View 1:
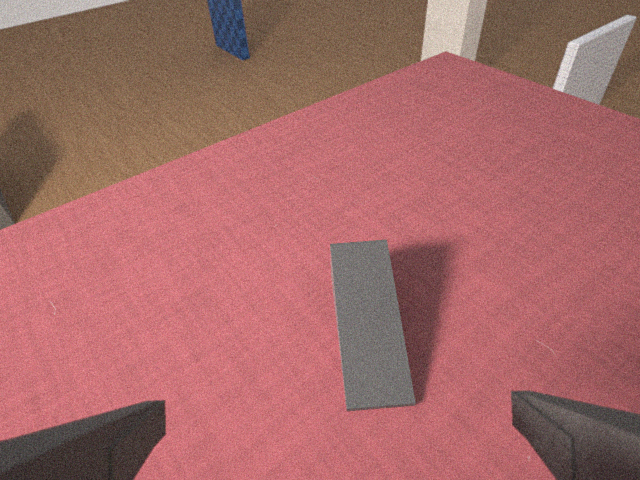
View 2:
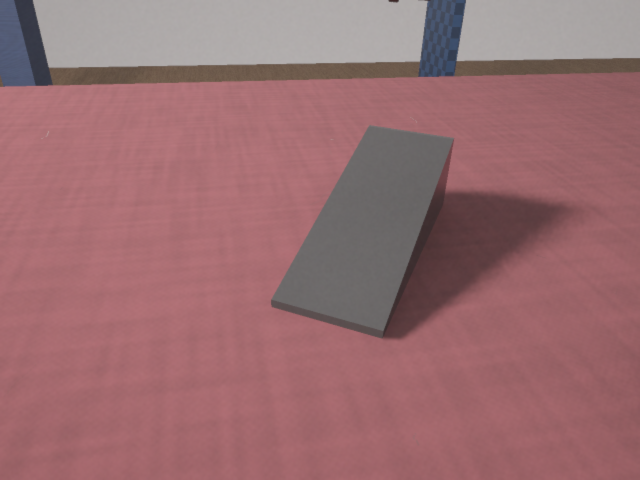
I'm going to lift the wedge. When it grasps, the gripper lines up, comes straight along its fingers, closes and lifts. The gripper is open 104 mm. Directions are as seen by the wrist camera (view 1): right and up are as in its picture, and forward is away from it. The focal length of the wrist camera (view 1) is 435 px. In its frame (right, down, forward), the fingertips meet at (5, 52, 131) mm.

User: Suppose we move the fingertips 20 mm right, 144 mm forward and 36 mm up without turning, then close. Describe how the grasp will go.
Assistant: It's held firmly, and lifts cleanly.

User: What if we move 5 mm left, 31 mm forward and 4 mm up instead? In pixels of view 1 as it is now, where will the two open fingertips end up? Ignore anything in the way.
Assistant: (182, 373) and (462, 366)

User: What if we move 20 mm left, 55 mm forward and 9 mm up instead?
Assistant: (163, 344) and (406, 336)

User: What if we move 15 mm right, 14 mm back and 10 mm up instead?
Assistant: (202, 402) and (589, 391)

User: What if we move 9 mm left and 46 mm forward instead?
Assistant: (183, 371) and (438, 364)
